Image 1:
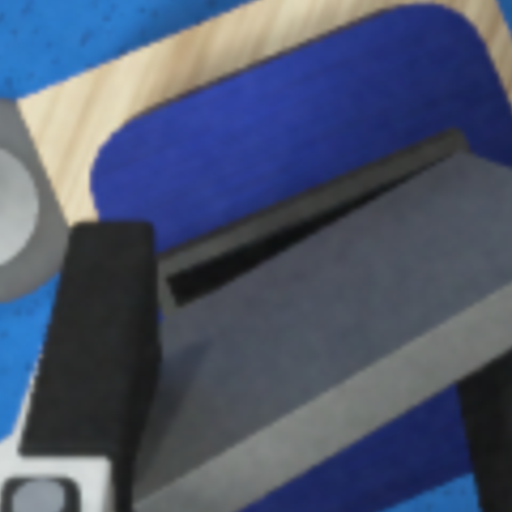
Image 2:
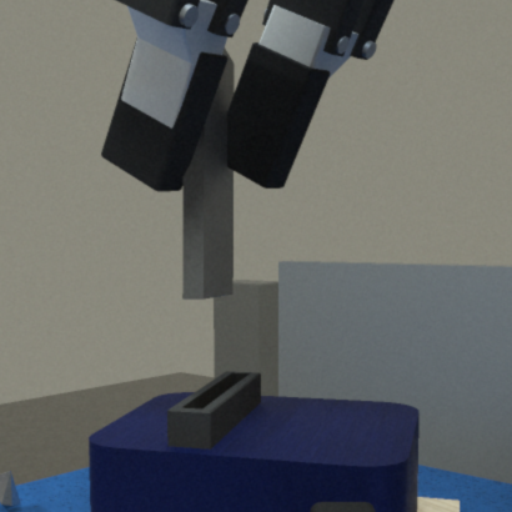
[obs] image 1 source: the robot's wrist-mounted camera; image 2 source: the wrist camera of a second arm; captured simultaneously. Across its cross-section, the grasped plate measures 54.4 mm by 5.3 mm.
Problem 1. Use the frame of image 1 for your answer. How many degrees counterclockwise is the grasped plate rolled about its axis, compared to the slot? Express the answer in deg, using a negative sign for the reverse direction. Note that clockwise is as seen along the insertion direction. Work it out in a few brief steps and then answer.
Across its leading end, its midline runs from (155, 345) to (467, 165)
Matched to the slot, that would run from (147, 328) to (475, 182)
So it's rolled about 6° counterclockwise
Final answer: 6

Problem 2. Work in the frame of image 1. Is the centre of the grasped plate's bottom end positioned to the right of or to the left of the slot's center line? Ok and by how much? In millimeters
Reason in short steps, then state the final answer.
Leading end at (313, 254), slot at (317, 229)
Gap along the axis ≈ 26.7 mm
Pushed straight in, it lands at (304, 224)
Its miss has a component of 12.9 px left
Scale that way ≈ 5.74 px/mm
Offset = 12.9 / 5.74 = 2.2 mm
Final answer: 2.2 mm left

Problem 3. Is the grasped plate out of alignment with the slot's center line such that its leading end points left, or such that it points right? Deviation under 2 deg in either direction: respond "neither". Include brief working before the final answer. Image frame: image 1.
Leading end at (313, 254)
50 mm back along its center line: (367, 330)
If it were straight, that would be at (342, 342)
The difference has a component of 24.9 px right
At about 9.07 px/mm, that's 24.9 / 9.07 = 2.7 mm
Its back end leans asin(2.7 / 50) = 3° that way, so its leading end points left
Final answer: left

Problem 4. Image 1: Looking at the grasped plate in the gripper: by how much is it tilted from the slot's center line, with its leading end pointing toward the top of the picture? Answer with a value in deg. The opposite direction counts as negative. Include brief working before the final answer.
Leading end at (313, 254)
50 mm back along its center line: (367, 330)
If it were straight, that would be at (342, 342)
The difference has a component of 11.8 px toward the top of the picture
At about 9.17 px/mm, that's 11.8 / 9.17 = 1.3 mm
Its back end leans asin(1.3 / 50) = 1° that way, so its leading end points toward the bottom of the picture
Final answer: -1

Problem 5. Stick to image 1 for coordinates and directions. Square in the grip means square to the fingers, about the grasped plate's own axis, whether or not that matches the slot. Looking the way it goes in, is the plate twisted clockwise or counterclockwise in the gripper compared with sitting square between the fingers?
It's twisted counterclockwise in the gripper.

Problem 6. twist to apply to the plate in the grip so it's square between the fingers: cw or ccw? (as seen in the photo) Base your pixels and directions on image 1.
cw

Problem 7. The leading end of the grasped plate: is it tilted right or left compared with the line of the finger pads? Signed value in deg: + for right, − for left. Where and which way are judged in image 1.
-5
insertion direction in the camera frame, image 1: [-0.03, 0.03, 1.00]
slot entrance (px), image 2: (218, 389)
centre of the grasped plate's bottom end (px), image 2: (210, 296)
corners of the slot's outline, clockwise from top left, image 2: (180, 407), (231, 372), (249, 373), (202, 409)
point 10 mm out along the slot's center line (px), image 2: (218, 354)
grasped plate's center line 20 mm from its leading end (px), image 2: (210, 225)
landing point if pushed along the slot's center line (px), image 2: (211, 389)

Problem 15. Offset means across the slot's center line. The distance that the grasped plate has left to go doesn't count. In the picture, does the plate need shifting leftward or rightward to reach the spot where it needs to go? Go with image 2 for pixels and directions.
It needs shifting rightward.

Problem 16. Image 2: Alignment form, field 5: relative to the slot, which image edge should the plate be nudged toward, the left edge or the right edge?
Right edge
